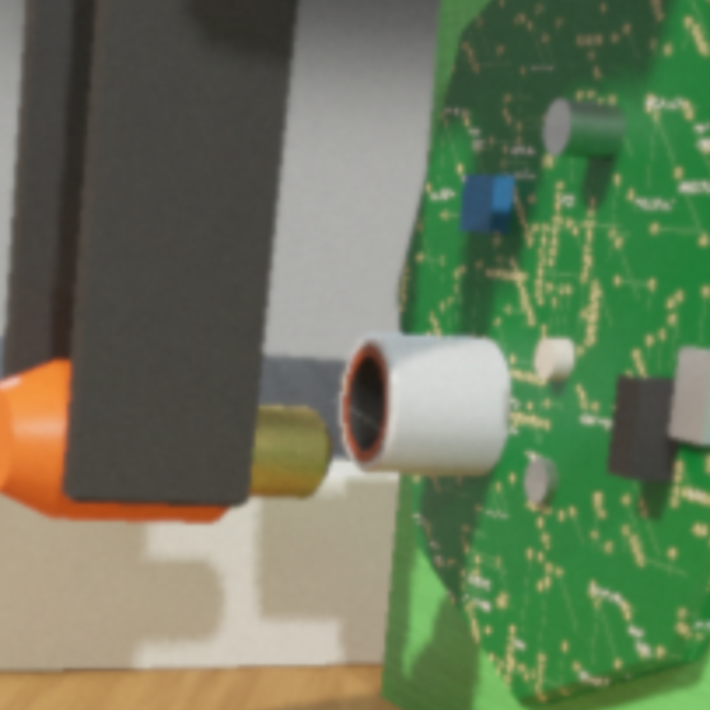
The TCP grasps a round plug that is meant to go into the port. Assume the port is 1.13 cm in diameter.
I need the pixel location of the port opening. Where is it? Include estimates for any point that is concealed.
[366, 403]
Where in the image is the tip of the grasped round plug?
[316, 454]
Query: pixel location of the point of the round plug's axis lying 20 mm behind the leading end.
[164, 446]
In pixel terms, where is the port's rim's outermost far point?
[347, 403]
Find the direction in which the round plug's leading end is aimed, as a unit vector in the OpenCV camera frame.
[0.87, -0.04, 0.48]
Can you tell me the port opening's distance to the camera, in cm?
23.9 cm
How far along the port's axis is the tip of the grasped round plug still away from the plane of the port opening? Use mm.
6 mm
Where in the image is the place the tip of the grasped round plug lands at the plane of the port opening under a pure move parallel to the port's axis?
[364, 455]
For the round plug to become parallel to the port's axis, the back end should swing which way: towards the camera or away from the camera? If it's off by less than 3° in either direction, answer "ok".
away
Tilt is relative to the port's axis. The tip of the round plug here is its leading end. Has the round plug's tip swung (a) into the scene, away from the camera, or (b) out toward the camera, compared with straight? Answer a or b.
a
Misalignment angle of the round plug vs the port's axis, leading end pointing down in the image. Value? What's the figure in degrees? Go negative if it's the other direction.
1
